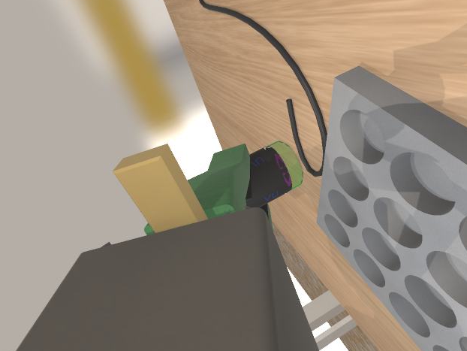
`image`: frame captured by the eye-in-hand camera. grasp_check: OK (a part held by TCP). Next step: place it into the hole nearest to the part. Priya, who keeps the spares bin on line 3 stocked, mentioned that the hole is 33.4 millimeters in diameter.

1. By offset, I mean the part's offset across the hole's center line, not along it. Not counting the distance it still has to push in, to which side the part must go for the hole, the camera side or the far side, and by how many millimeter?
To the far side, 2 mm.
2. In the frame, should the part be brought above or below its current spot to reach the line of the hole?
Below
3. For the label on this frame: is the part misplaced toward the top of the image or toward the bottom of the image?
Top
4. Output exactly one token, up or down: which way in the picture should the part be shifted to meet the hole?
down
